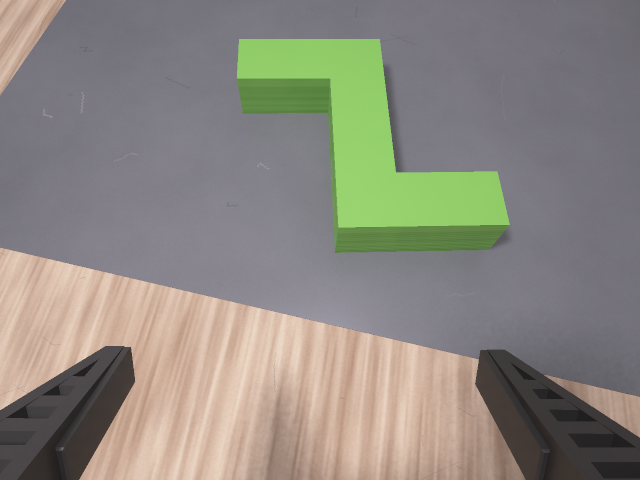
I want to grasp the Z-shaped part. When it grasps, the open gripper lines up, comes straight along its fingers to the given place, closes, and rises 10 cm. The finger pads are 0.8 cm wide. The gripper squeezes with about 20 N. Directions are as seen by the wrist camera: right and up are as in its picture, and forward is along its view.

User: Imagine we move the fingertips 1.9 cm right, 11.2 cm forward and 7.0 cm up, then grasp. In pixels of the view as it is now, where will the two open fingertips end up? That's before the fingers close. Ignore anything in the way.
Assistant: [279, 132] and [436, 136]

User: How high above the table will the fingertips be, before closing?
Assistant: 1.5 cm

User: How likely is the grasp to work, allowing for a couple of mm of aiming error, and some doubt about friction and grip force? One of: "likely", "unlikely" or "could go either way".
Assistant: likely

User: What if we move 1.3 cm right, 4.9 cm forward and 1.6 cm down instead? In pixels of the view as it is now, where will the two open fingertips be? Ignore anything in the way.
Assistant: [240, 374] and [465, 376]

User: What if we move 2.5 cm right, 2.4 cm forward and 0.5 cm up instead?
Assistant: [272, 317] and [543, 320]

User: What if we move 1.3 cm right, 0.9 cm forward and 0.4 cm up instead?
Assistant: [209, 334] and [520, 338]

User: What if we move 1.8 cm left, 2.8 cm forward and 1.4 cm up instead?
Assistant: [104, 282] and [370, 285]
